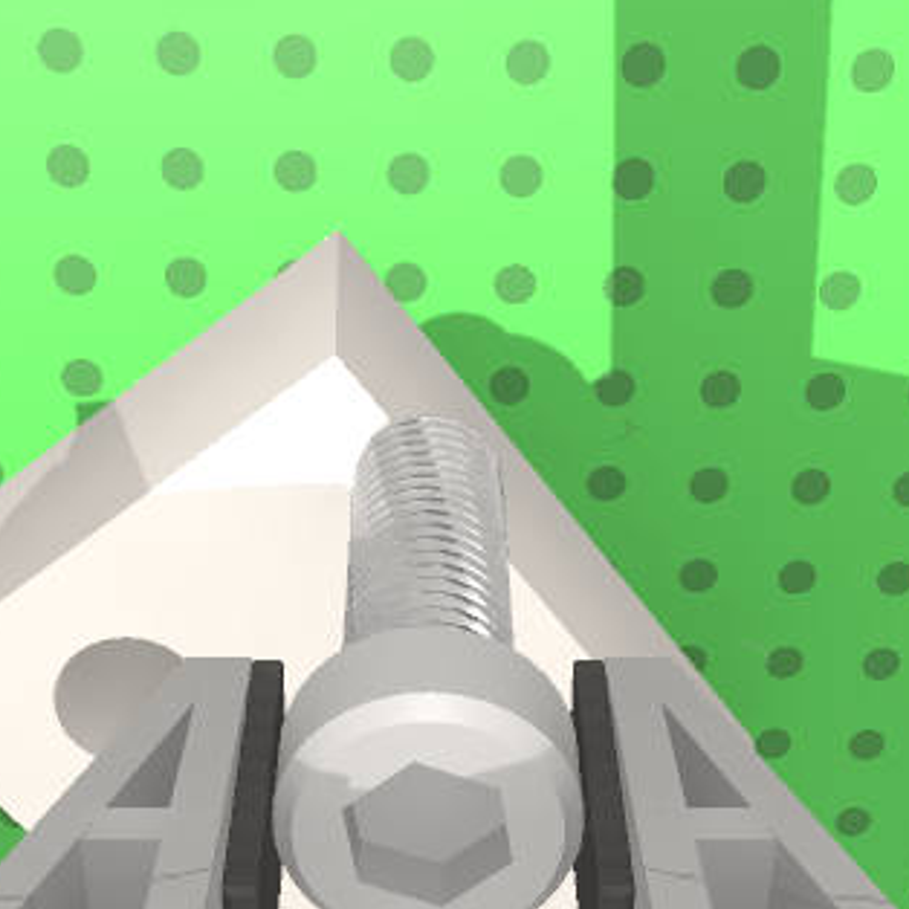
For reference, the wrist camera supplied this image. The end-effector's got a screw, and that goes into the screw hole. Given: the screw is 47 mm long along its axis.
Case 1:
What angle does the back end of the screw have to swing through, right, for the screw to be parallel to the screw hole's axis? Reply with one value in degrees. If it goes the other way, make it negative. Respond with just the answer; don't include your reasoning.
1
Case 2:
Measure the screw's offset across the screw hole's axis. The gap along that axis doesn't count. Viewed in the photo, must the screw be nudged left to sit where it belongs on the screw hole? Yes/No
Yes
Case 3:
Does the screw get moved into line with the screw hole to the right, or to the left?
left
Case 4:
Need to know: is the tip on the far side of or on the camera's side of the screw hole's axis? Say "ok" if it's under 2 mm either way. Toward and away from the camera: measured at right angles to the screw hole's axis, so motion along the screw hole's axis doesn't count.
Camera's side
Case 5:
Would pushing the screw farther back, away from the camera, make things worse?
No
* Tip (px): [428, 480]
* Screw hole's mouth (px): [130, 703]
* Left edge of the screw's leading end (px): [355, 473]
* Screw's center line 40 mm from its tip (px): [428, 768]
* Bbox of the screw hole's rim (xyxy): [54, 637, 206, 765]
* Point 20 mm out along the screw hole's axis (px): [105, 842]
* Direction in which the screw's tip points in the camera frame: [0.00, -0.55, 0.84]
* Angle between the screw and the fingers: 0°
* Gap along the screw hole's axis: 3 mm
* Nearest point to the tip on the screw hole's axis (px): [127, 719]
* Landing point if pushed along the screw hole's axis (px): [427, 466]
